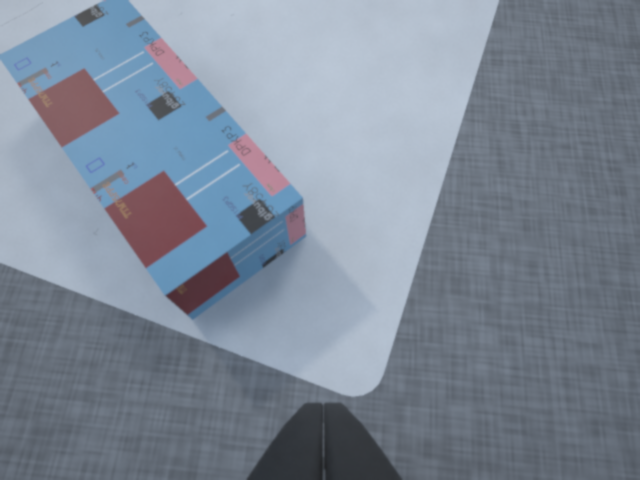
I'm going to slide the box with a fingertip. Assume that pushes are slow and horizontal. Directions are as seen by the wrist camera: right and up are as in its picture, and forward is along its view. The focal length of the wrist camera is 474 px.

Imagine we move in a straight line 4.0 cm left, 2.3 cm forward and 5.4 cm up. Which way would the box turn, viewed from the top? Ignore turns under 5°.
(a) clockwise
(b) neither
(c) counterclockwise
b

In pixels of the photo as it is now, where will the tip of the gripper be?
(198, 215)

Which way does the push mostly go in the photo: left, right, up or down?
up

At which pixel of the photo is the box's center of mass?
(154, 147)

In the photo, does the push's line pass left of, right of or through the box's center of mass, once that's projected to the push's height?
Through it
